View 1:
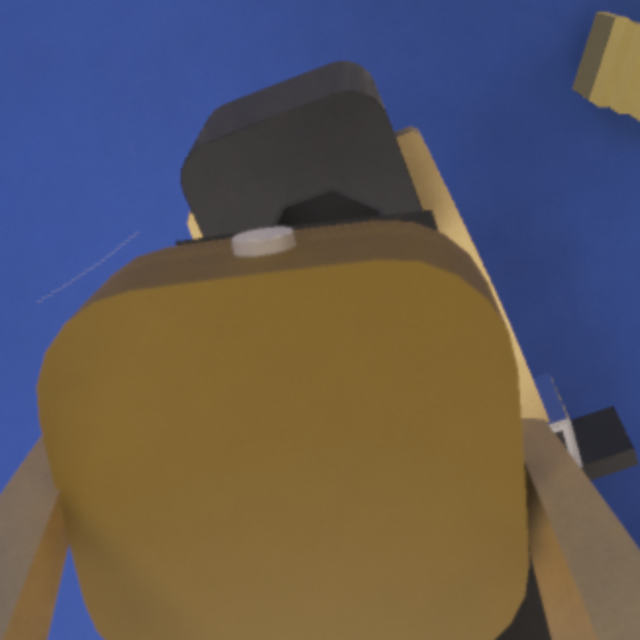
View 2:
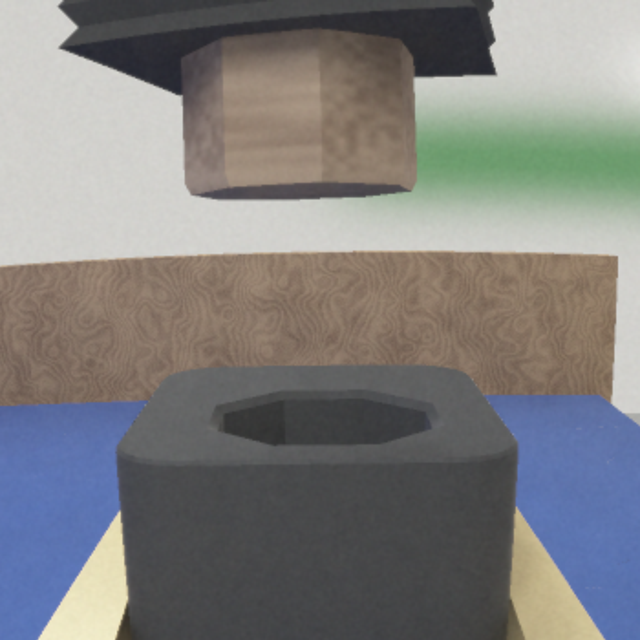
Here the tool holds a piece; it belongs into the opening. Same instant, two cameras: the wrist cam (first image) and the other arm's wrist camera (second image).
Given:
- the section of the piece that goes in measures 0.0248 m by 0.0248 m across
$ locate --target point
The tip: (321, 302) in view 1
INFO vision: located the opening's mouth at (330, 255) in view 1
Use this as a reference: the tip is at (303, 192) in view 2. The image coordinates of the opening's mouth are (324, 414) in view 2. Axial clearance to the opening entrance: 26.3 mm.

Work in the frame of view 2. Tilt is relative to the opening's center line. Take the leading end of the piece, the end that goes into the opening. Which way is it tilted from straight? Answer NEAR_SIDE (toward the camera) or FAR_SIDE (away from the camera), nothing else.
NEAR_SIDE

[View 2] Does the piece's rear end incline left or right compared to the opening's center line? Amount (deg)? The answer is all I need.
left, 1 deg

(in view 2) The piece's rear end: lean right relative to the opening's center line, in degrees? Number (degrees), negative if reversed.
-1

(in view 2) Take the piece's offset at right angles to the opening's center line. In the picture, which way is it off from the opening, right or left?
left

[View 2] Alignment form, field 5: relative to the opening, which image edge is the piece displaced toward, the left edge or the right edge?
Left edge
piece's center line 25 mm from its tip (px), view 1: (314, 341)
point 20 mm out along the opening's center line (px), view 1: (331, 286)
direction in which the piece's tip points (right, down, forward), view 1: [0.09, -0.41, 0.91]
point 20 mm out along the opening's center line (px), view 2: (323, 246)
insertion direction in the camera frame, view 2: [0.01, 0.94, 0.35]
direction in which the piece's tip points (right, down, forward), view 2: [0.03, 0.97, 0.25]
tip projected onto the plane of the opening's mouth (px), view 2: (306, 414)
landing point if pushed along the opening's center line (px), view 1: (320, 259)

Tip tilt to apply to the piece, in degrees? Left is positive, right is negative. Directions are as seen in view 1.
+3°

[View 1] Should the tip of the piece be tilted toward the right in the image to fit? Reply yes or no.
no
